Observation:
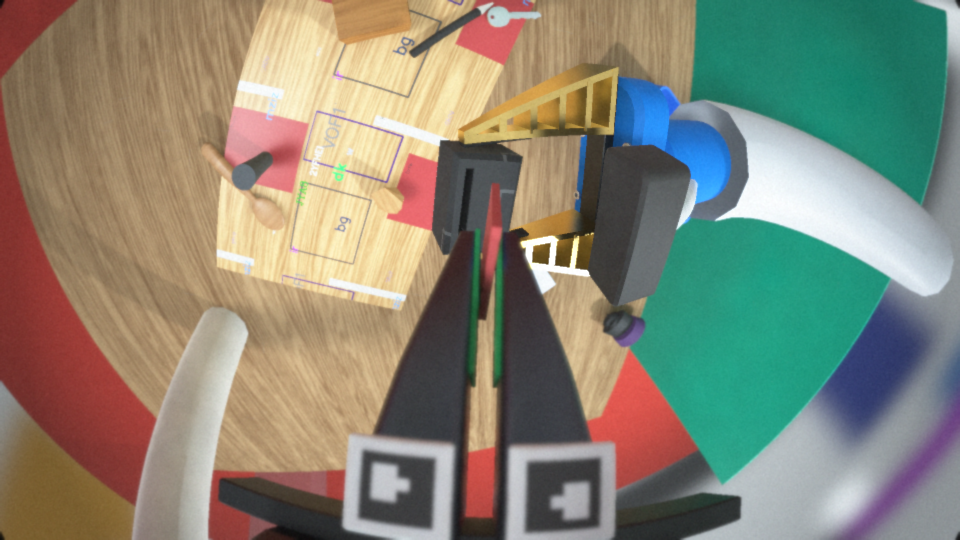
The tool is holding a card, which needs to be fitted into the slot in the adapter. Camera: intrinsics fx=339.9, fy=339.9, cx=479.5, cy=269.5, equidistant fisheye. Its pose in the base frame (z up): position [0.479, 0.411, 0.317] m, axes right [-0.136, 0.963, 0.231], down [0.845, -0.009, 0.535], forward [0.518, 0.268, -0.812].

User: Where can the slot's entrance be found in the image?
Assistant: [465, 203]
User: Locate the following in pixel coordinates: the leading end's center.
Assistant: [490, 221]
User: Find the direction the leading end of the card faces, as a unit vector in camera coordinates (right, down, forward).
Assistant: [0.03, -0.51, 0.86]
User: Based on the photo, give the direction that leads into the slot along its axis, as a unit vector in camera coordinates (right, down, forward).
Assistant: [-0.31, -0.53, 0.79]
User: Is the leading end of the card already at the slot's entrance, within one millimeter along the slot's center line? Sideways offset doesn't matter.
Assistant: No
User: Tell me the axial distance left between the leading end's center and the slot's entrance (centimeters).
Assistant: 1.81
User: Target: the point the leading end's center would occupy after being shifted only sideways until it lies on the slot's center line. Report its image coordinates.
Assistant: [482, 224]
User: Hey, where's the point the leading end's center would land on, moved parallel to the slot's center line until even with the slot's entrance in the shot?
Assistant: [472, 199]
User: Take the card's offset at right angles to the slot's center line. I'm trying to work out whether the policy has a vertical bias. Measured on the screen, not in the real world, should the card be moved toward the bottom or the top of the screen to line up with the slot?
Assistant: Bottom
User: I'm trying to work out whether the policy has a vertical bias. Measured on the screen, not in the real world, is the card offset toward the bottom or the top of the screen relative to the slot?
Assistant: Top
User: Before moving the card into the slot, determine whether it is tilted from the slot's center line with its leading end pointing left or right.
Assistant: Right
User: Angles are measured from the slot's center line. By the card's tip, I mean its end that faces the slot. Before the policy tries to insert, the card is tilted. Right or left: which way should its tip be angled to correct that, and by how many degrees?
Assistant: Left, 20 degrees
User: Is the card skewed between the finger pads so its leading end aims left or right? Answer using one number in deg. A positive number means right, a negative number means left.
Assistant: 0
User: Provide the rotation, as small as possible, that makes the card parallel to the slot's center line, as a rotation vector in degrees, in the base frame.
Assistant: [-20, 0, 0]
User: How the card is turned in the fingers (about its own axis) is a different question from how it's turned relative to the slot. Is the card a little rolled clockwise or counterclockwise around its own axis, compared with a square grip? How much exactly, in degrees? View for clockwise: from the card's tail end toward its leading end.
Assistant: 6° clockwise
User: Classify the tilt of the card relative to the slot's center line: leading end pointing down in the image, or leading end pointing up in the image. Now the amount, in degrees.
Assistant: 3° down
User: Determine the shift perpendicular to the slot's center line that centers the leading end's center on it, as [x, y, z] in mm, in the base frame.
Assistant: [1.2, -2.1, 0.2]
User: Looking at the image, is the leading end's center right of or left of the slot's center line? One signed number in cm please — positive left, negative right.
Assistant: -0.23
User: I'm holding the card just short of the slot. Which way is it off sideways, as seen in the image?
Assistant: Right.
